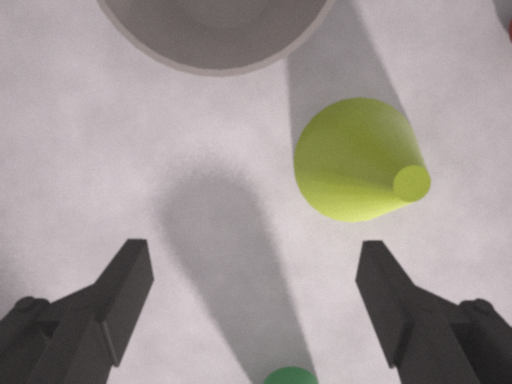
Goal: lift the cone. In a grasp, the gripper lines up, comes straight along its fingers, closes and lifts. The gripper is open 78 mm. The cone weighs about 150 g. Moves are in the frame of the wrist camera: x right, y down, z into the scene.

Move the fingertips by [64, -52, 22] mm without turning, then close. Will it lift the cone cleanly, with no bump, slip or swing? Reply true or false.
false

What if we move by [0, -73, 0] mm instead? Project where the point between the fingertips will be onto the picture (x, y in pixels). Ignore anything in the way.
[254, 66]

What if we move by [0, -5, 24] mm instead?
[255, 238]
